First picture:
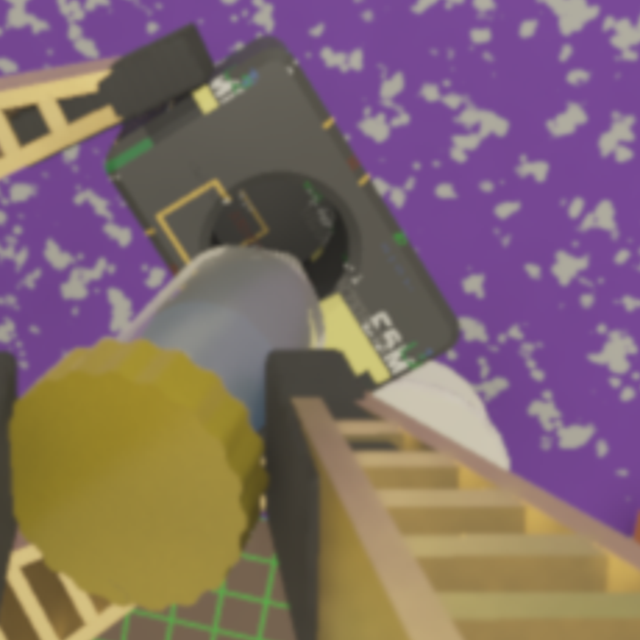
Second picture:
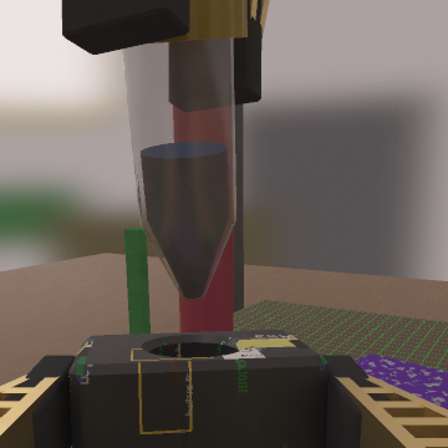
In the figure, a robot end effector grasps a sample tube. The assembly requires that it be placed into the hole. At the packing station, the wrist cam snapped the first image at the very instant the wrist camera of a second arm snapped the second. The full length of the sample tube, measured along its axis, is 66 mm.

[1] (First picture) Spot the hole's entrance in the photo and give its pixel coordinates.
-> (279, 250)
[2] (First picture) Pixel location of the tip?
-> (284, 270)
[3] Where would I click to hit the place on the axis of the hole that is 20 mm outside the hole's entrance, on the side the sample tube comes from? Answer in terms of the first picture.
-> (287, 285)
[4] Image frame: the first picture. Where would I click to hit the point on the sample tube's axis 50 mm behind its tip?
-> (170, 421)
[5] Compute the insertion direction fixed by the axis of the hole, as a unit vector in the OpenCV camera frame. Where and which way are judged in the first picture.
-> [0.09, -0.20, 0.98]
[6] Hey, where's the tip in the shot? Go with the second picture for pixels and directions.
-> (193, 297)
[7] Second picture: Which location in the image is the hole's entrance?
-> (193, 344)
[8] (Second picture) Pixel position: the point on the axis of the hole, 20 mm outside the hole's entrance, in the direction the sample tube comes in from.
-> (193, 266)
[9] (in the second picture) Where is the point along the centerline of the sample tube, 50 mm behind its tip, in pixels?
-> (179, 84)
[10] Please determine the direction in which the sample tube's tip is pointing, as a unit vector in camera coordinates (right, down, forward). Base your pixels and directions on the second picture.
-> [0.05, 0.90, 0.44]
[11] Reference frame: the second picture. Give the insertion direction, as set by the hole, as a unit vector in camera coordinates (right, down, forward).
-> [0.01, 0.99, 0.12]
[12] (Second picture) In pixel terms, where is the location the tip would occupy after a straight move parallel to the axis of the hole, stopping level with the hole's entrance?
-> (193, 344)
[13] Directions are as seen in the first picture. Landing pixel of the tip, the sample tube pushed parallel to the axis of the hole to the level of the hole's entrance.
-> (279, 250)
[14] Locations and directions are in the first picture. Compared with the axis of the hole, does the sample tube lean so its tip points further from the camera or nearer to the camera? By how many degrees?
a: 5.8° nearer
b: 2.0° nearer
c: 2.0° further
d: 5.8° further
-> b
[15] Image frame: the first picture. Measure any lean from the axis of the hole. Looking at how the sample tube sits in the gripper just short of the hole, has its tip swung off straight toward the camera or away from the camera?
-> Its tip has swung 2.0° toward the camera.
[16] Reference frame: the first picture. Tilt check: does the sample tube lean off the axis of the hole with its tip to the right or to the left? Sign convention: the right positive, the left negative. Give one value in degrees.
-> 19.3
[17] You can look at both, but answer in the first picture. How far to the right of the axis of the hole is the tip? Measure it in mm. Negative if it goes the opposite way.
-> 0
